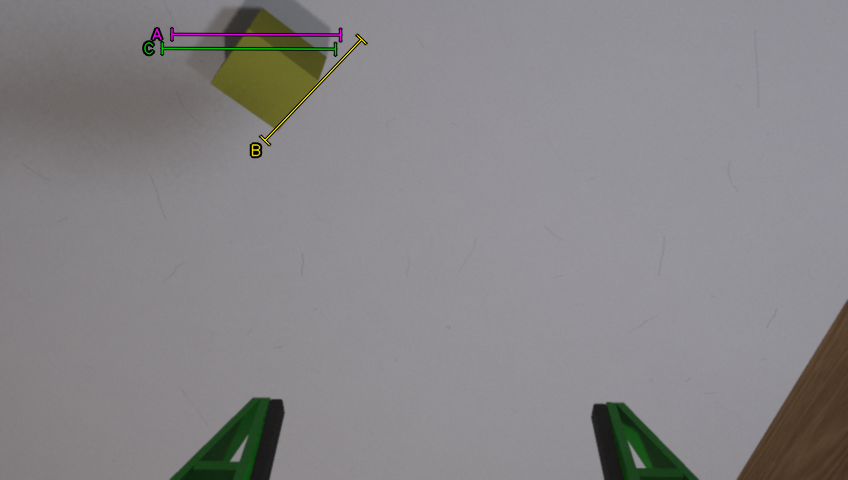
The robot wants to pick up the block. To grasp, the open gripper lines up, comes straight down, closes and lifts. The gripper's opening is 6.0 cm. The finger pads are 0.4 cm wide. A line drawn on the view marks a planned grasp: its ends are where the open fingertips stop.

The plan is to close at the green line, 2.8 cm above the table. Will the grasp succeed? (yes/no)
no
